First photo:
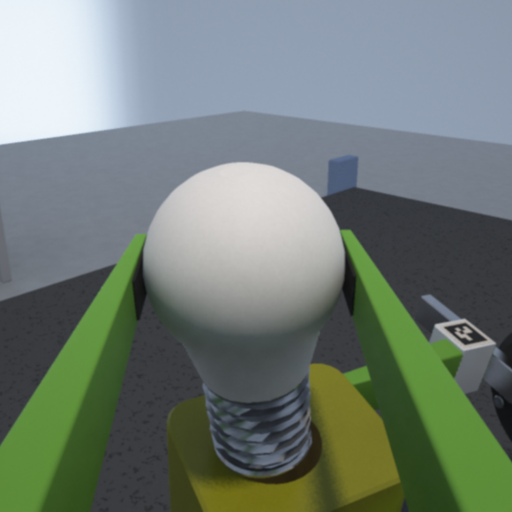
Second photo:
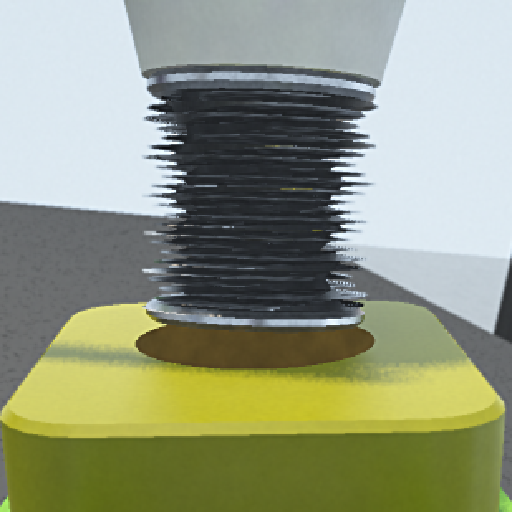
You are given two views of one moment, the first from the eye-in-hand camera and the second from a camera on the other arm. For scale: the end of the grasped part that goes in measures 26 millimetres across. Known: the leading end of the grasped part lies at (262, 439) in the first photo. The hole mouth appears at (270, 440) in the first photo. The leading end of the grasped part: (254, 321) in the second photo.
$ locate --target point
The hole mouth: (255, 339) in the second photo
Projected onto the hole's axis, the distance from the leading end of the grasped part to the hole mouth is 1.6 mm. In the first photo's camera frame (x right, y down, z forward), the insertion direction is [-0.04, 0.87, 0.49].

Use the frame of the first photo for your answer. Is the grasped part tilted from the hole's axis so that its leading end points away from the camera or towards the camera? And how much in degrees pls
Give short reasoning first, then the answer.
If it were straight, the grasped part would be seen about 42° from end-on
It's seen about 42° from end-on
Its rear end leans 42 - 42 = 0°
So: 0°
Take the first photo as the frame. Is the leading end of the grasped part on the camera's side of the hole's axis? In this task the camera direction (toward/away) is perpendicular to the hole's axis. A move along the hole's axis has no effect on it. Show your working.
The first photo: leading end at (262, 439), hole at (270, 440)
The second photo: leading end at (254, 321), hole at (255, 339)
Let g be the gap along the axis, d the offset away from the first photo's camera, and s the offset to the right in the first photo
s ≈ -2.1 mm
In the first photo it looks 0.2 mm out along the axis: 0.67 g + 0.74 d + 0.01 s = 0.2
In the second photo it looks 2.1 mm out along the axis: 0.97 g - 0.11 d - 0.19 s = 2.1
Solving: g = 1.6 mm, d = -1.2 mm
So: Yes
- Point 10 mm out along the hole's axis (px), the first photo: (272, 412)
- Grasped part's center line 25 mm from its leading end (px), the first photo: (254, 365)
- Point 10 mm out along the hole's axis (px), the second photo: (253, 250)
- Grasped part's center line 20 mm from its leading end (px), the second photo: (260, 138)
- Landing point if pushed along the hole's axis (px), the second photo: (255, 334)
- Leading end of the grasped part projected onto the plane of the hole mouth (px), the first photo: (262, 443)
